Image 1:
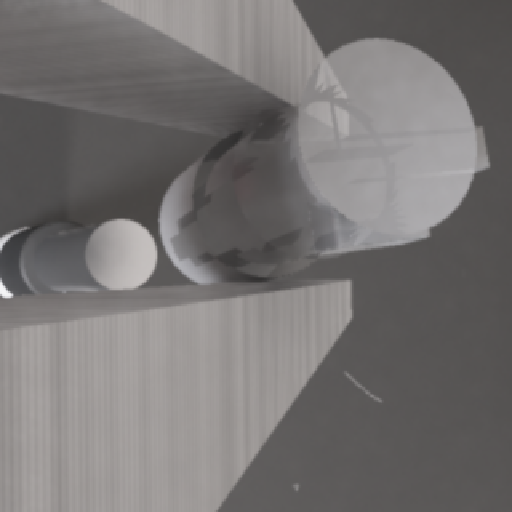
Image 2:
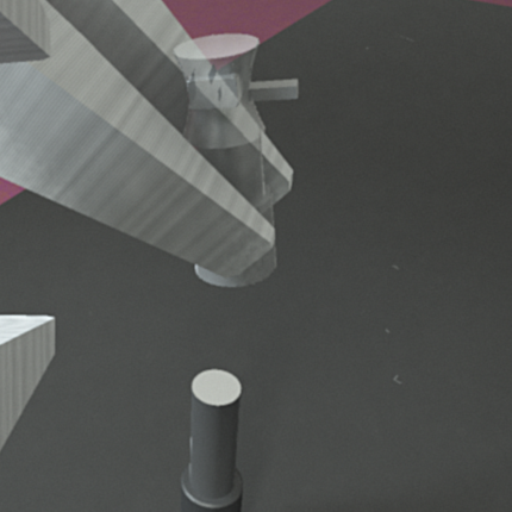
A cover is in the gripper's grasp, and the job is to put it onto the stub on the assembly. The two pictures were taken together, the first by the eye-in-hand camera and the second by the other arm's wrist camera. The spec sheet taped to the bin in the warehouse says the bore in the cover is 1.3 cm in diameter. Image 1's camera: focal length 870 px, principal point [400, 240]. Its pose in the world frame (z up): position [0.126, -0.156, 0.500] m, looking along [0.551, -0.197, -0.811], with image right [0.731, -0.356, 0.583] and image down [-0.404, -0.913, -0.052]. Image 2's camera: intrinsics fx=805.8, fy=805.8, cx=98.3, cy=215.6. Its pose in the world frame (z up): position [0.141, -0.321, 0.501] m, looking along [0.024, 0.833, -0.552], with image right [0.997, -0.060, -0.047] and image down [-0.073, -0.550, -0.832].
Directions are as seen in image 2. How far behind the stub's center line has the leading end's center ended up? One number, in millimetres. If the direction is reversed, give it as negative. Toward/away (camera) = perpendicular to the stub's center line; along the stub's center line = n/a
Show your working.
Image 2: leading end at [235, 266], stub at [216, 387]
Image 1: leading end at [225, 224], stub at [122, 254]
Let g be the gap along the axis, d the offset away from image 2's camera, and s the offset to the right in image 2
s ≈ 3.2 mm
In image 2 it looks 28.6 mm out along the axis: 0.7 g + 0.71 d - 0.01 s = 28.6
In image 1 it looks -2.6 mm across the axis (down is positive): -1.0 d - 0.08 s = -2.6
Solving: g = 38.5 mm, d = 2.3 mm
=> 2.3
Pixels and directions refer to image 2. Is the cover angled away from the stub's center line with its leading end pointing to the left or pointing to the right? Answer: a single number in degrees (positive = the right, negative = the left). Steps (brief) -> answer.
Leading end at [235, 266]
50 mm back along its center line: [217, 63]
If it were straight, that would be at [247, 71]
The difference has a component of 30.5 px to the left
At about 4.86 px/mm, that's 30.5 / 4.86 = 6.3 mm
Its tail end leans asin(6.3 / 50) = 7° that way, so its leading end points to the right
=> 7
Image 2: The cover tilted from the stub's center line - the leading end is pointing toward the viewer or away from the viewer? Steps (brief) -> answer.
If it were straight, the cover would be seen about 53° from end-on
It's seen about 59° from end-on
Its tail end leans 59 - 53 = 6° away from the viewer, so its leading end points toward the viewer
=> Toward
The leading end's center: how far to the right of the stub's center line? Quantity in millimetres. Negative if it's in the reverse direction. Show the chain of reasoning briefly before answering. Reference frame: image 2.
Leading end at [235, 266], stub at [216, 387]
Gap along the axis ≈ 38.4 mm
Pushed straight on, it lands at [228, 381]
Its miss has a component of 12.4 px to the right
Scale that way ≈ 3.83 px/mm
Offset = 12.4 / 3.83 = 3.2 mm
=> 3.2
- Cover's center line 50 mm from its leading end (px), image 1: [373, 145]
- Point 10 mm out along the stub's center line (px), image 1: [141, 252]
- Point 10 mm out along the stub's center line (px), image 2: [217, 359]
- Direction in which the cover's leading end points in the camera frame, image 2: [0.15, 0.89, 0.44]
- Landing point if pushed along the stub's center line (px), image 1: [136, 238]
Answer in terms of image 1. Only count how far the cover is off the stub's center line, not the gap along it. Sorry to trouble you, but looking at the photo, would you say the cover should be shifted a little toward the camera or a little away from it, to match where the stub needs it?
toward
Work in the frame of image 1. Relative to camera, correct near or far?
Near
